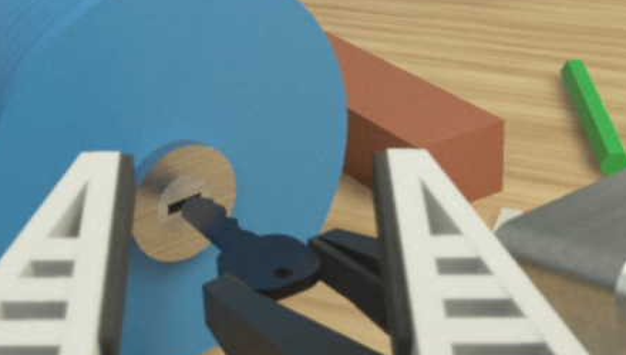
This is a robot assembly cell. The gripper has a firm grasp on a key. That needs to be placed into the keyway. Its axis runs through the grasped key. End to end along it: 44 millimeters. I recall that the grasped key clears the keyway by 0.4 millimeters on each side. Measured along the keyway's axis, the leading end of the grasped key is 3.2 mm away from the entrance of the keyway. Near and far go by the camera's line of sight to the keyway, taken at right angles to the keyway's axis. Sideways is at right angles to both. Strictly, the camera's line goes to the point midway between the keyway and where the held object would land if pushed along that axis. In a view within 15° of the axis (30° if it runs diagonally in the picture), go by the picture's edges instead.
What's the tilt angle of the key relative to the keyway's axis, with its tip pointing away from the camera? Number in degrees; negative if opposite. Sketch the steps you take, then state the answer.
If it were straight, the key would be seen about 41° from end-on
It's seen about 38° from end-on
Its rear end leans 41 - 38 = 3° closer to the camera, so its tip points farther from the camera
Final answer: 3
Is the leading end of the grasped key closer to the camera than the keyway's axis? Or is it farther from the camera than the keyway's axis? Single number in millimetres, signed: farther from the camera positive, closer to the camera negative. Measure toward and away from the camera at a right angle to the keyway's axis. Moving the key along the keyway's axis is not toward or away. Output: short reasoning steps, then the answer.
Tip at (191, 202), keyway at (184, 203)
Gap along the axis ≈ 3.2 mm
Pushed straight in, it lands at (184, 196)
Its miss has a component of 4.1 px closer to the camera
Scale that way ≈ 3.25 px/mm
Offset = 4.1 / 3.25 = 1.3 mm
Final answer: -1.3
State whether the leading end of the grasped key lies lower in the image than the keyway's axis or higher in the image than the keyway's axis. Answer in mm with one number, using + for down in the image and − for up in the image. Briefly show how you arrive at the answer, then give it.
Tip at (191, 202), keyway at (184, 203)
Gap along the axis ≈ 3.2 mm
Pushed straight in, it lands at (184, 196)
Its miss has a component of 5.4 px up in the image
Scale that way ≈ 4.32 px/mm
Offset = 5.4 / 4.32 = 1.2 mm
Final answer: -1.2
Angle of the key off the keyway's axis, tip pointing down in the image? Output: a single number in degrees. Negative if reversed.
-4
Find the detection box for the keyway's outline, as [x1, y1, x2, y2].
[167, 192, 201, 215]
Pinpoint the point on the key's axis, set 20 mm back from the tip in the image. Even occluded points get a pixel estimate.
(234, 238)
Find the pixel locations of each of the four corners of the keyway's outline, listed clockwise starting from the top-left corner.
(167, 204), (200, 192), (201, 202), (168, 215)
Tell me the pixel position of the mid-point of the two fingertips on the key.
(268, 272)
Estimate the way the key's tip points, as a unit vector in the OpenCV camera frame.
[-0.49, -0.29, 0.82]
